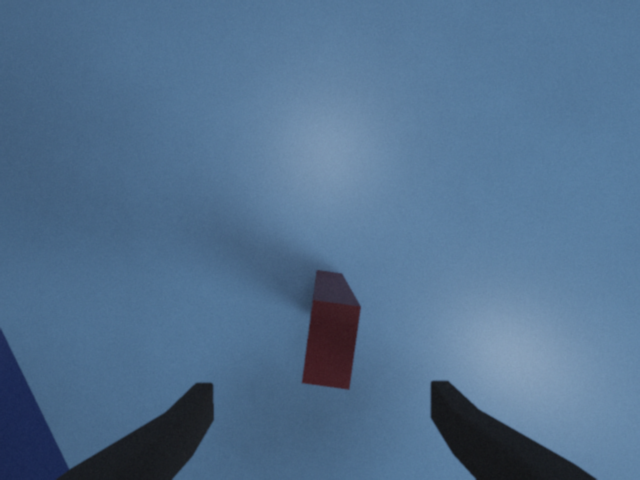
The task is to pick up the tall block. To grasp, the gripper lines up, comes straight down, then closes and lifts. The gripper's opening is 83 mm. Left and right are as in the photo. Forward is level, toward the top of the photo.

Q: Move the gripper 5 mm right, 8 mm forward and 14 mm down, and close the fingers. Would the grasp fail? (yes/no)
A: no

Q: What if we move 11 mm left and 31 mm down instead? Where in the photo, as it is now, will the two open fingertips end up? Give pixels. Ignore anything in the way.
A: (212, 369) and (386, 368)

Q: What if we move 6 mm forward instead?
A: (213, 385) and (430, 383)

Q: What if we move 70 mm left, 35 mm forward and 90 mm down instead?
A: (148, 279) and (277, 278)

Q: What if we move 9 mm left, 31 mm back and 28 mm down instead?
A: (213, 438) and (391, 437)

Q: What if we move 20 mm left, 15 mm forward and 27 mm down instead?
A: (187, 341) and (367, 340)

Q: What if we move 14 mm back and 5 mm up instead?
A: (209, 445) and (433, 443)

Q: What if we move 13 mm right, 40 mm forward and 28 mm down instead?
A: (261, 286) and (439, 284)

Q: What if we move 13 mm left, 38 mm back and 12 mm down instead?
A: (192, 479) and (390, 477)
